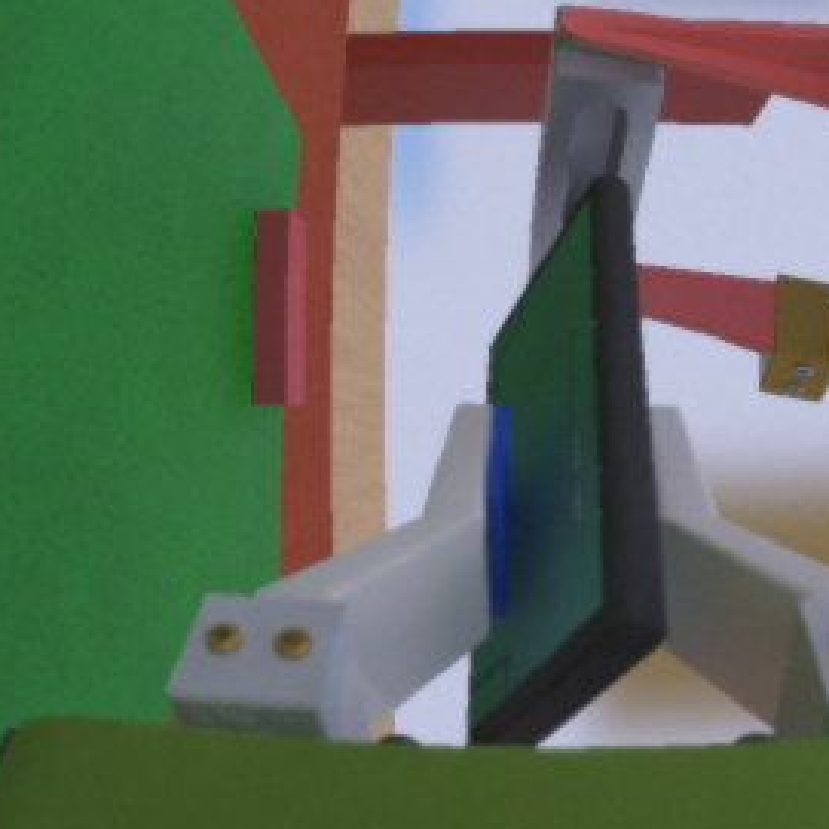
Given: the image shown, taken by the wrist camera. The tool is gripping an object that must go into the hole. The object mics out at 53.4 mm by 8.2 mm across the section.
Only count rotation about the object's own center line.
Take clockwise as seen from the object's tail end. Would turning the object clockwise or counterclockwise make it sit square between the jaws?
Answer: Counterclockwise
